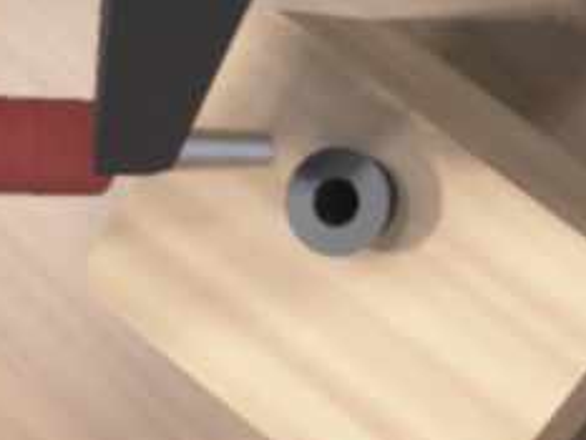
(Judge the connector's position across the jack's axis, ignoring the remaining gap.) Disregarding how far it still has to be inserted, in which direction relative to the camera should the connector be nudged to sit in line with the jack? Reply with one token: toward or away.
toward
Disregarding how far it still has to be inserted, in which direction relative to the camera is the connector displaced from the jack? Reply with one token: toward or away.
away
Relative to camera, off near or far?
Far
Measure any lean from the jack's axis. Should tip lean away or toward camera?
away
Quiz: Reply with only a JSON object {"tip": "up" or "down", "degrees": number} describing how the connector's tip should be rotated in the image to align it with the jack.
{"tip": "up", "degrees": 6}
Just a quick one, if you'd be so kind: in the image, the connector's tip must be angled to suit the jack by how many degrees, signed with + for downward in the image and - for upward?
-6°
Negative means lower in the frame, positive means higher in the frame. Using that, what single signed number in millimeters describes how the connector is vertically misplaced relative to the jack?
+5.3 mm
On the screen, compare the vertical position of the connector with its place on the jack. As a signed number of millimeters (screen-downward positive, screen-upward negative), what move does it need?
+5.3 mm
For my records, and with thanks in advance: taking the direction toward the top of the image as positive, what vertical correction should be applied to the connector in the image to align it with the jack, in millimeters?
-5.3 mm
